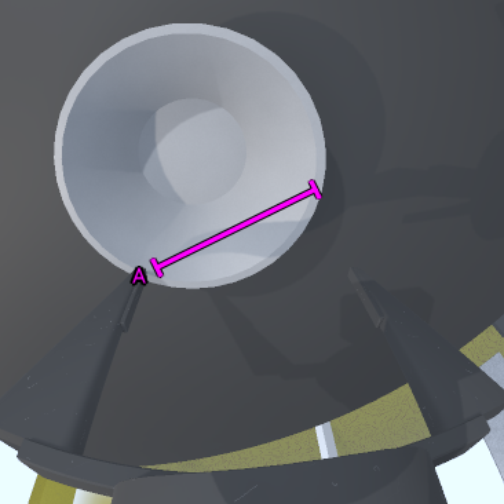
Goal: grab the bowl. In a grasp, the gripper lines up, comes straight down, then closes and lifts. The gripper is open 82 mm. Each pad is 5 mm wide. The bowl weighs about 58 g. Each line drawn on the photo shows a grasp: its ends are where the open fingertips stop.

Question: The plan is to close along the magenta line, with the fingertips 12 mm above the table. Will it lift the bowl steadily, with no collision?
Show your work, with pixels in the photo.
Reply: Open fingertips: (156, 267) and (315, 189)
Way in: clear.
The fingers overlap it by 20 mm from their tips.
They meet a corner or a slope.
That's too steep for friction to hold.
Answer: No.
